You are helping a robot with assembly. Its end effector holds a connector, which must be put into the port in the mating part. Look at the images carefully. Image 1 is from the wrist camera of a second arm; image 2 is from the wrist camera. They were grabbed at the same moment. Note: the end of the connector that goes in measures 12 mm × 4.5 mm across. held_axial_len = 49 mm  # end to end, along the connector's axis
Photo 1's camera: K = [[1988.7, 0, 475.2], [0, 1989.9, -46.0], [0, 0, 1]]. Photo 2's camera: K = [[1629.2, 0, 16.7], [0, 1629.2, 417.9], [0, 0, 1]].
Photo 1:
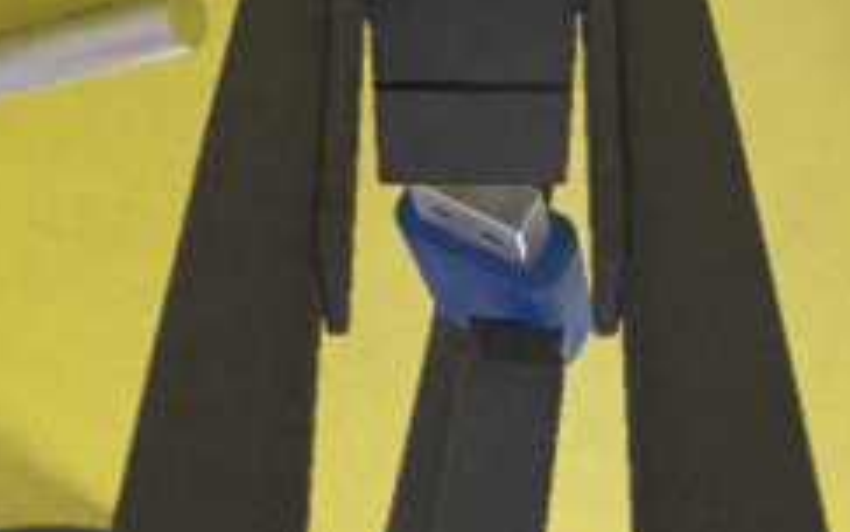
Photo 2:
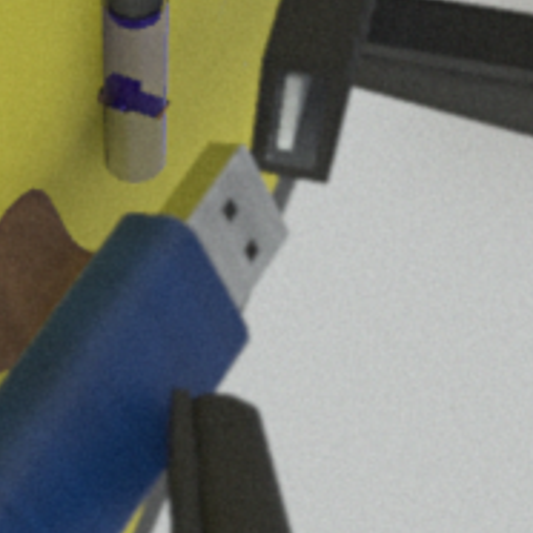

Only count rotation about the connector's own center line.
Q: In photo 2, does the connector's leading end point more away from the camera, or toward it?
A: away
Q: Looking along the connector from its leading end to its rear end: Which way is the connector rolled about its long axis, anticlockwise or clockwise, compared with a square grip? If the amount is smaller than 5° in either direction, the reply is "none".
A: clockwise
